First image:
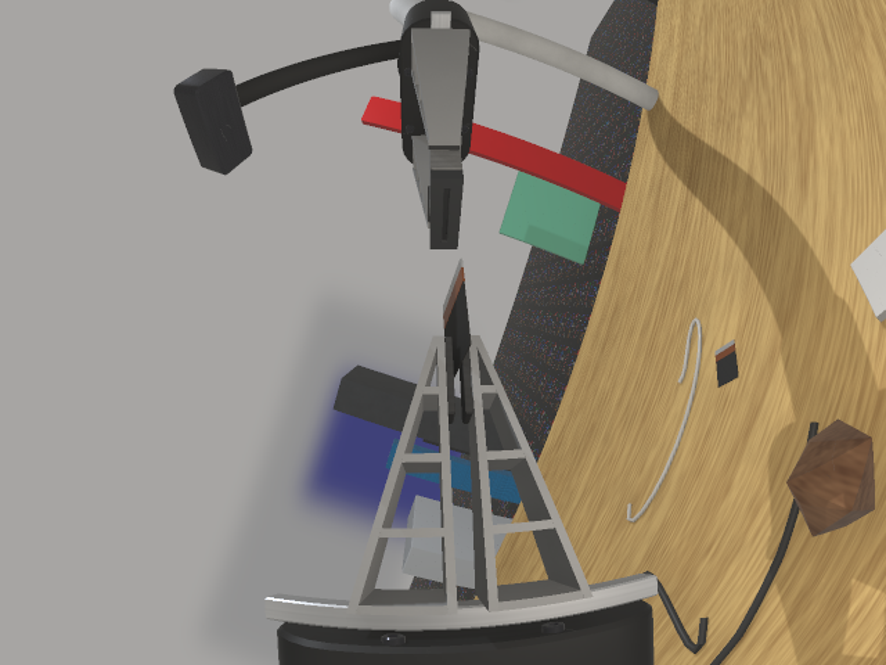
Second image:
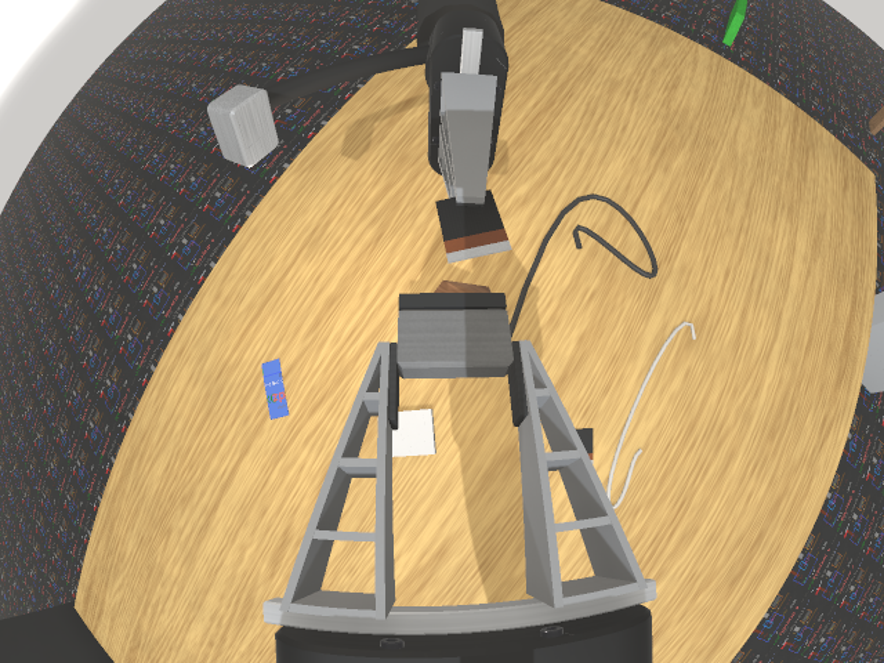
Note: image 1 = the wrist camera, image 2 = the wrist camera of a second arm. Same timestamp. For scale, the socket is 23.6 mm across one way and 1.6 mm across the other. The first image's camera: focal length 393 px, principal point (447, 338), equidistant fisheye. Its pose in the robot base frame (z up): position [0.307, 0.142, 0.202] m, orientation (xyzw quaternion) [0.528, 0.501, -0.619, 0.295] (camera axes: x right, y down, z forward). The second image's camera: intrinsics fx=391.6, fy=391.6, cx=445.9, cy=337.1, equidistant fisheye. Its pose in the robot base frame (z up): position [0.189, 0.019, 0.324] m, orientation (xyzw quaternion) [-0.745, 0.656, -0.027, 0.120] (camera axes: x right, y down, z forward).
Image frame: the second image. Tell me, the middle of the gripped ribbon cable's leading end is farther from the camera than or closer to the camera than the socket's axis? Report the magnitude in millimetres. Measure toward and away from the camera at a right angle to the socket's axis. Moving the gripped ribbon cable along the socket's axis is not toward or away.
farther, 3.2 mm
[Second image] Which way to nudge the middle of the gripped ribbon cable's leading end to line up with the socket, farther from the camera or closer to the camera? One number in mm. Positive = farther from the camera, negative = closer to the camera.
-3.2
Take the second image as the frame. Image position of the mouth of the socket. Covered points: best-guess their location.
(451, 302)
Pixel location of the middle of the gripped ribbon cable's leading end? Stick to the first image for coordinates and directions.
(451, 284)
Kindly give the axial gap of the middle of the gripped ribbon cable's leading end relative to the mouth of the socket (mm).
20.8 mm
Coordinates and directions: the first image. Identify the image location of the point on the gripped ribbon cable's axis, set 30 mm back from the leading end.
(457, 360)
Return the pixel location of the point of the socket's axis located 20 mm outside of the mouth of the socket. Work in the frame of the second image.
(448, 254)
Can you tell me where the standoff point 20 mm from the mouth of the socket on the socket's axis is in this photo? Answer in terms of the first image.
(448, 259)
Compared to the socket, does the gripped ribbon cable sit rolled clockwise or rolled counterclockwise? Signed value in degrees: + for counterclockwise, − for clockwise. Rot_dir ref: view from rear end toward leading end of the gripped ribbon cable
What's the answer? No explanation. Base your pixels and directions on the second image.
-12
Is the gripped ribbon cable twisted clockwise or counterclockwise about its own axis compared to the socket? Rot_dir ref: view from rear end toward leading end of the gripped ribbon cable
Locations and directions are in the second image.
clockwise
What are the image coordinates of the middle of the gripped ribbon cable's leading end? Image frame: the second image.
(480, 255)
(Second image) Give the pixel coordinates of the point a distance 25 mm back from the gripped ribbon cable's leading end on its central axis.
(466, 208)
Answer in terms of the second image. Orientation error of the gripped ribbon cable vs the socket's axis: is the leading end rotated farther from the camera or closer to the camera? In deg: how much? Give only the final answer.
farther, 1°
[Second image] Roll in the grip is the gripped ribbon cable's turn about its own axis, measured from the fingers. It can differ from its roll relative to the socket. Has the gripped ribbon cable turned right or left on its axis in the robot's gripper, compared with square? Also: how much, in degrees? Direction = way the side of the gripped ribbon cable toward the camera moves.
left, 12°
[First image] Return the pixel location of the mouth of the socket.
(445, 216)
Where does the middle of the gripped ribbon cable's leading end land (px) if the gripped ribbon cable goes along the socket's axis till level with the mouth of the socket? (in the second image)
(485, 305)
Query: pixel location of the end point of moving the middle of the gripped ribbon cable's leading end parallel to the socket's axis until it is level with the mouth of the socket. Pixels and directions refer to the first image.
(449, 239)
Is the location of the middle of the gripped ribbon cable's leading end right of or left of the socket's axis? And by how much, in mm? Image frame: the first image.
right, 0.8 mm
